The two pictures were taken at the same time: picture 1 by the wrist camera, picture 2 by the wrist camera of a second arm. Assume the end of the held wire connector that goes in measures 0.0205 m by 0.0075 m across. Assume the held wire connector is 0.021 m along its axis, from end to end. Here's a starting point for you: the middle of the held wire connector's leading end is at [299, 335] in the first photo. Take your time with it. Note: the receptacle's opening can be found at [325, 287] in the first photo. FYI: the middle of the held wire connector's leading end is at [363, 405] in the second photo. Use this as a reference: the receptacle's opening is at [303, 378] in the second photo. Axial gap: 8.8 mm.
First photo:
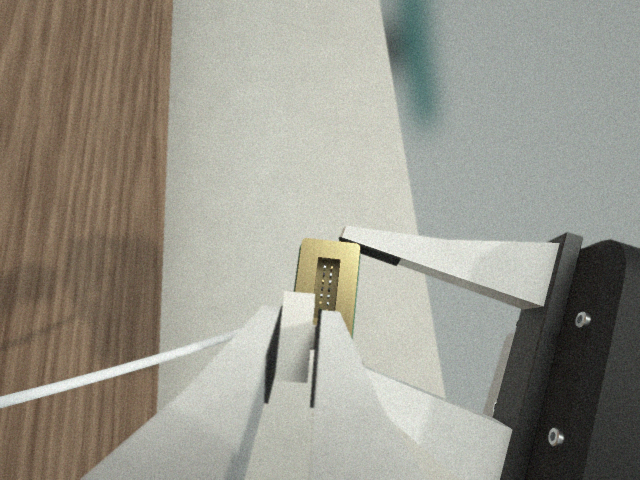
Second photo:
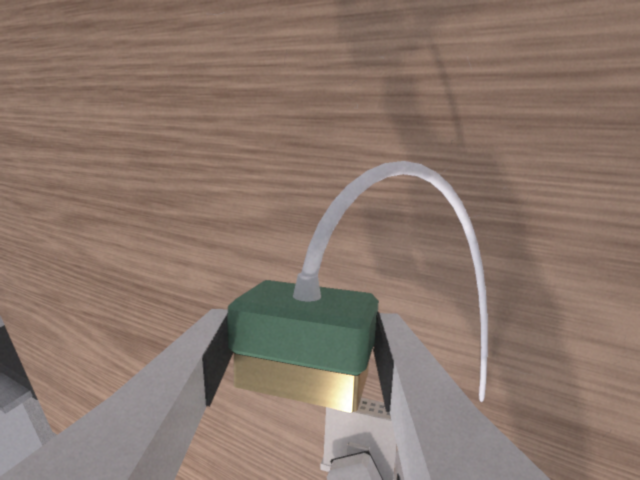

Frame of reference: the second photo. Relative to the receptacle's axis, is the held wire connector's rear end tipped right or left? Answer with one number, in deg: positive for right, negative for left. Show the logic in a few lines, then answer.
Leading end at [363, 405]
10 mm back along its center line: [361, 435]
If it were straight, that would be at [361, 435]
The difference has a component of 0.0 px left
At about 3.42 px/mm, that's 0.0 / 3.42 = 0.0 mm
Its rear end leans asin(0.0 / 10) = 0° that way
=> 0
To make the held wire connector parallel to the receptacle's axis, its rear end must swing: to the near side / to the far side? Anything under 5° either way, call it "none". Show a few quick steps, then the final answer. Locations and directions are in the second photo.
Leading end at [363, 405]
10 mm back along its center line: [361, 435]
If it were straight, that would be at [361, 435]
The difference has a component of 0.0 px to the near side
At about 2.37 px/mm, that's 0.0 / 2.37 = 0.0 mm
Its rear end leans asin(0.0 / 10) = 0° that way
=> none
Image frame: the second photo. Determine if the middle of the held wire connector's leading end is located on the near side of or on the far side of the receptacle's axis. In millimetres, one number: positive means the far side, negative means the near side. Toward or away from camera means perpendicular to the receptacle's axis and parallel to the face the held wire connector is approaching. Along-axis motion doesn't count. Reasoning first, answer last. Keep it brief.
Leading end at [363, 405], receptacle at [303, 378]
Gap along the axis ≈ 8.8 mm
Pushed straight in, it lands at [365, 377]
Its miss has a component of 5.8 px to the far side
Scale that way ≈ 1.92 px/mm
Offset = 5.8 / 1.92 = 3.0 mm
=> 3.0
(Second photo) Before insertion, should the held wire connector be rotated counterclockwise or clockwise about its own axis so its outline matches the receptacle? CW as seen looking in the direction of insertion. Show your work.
Across its leading end, its midline runs from [329, 397] to [399, 413]
Matched to the receptacle, that would run from [329, 398] to [399, 412]
So it's rolled about 2° counterclockwise
=> Clockwise
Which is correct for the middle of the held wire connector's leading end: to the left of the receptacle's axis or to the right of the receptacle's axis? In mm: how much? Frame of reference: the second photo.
Right, 17.5 mm
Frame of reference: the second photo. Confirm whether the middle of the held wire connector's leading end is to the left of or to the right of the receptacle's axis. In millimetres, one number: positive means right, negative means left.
17.5
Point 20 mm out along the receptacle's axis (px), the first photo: [327, 280]
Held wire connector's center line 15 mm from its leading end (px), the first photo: [296, 335]
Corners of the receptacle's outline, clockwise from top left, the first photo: [318, 256], [340, 259], [334, 320], [310, 317]
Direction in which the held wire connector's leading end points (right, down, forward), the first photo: [0.00, 0.24, 0.97]
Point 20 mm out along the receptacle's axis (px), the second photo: [301, 441]
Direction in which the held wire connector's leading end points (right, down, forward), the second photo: [0.04, -0.98, -0.18]
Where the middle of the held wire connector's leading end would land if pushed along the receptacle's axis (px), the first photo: [301, 334]
